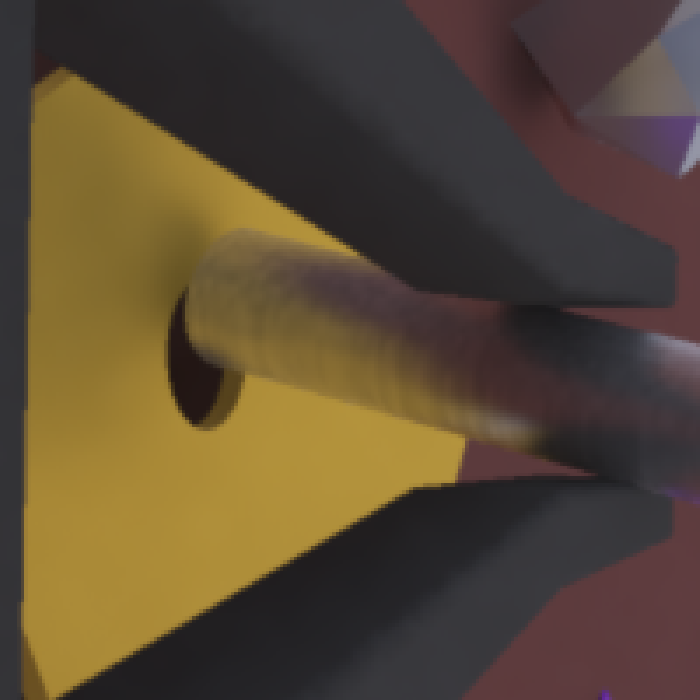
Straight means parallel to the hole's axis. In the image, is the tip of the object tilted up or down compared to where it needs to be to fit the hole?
up
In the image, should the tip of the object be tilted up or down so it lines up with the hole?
down
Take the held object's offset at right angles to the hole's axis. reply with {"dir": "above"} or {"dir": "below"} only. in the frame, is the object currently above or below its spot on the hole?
{"dir": "above"}
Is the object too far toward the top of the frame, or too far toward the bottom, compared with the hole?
Too far toward the top
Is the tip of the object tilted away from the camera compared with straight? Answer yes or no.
yes
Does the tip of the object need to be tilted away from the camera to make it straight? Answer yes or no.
no
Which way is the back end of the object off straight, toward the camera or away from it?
Toward the camera, by 9°.
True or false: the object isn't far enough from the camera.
True
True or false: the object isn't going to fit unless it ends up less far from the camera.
False
